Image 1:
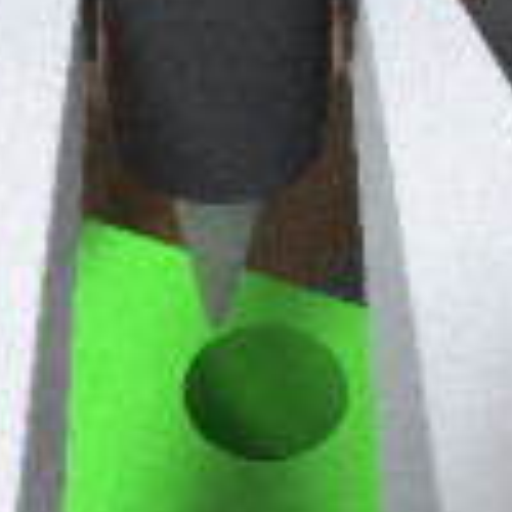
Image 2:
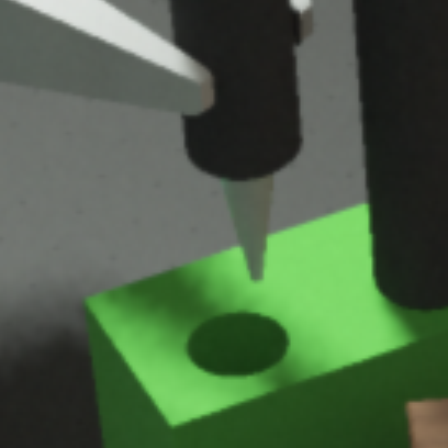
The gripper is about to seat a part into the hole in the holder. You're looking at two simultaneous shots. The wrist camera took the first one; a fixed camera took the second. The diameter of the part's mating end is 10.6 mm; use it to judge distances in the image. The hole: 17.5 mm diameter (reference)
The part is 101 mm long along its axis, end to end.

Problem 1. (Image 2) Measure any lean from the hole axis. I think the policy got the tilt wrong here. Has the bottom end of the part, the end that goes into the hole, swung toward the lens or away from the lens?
away
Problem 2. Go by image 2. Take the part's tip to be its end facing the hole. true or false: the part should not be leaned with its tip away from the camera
true
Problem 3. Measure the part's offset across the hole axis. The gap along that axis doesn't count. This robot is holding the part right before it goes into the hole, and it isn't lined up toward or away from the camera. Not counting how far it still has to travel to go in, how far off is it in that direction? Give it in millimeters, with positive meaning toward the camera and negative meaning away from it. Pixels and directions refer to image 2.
-2.7 mm
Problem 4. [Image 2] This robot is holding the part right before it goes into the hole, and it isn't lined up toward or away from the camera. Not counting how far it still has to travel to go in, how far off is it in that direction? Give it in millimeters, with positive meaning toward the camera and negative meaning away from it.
-2.7 mm
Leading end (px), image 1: (216, 320)
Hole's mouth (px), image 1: (265, 390)
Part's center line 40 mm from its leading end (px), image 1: (218, 23)
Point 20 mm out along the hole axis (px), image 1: (268, 275)
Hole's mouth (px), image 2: (237, 344)
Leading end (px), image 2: (256, 278)
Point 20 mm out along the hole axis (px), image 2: (227, 249)
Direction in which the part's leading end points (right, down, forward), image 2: [0.07, 0.72, 0.69]
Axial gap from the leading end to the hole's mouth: 11.4 mm
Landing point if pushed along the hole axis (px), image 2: (262, 331)
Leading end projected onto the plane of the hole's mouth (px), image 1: (217, 383)
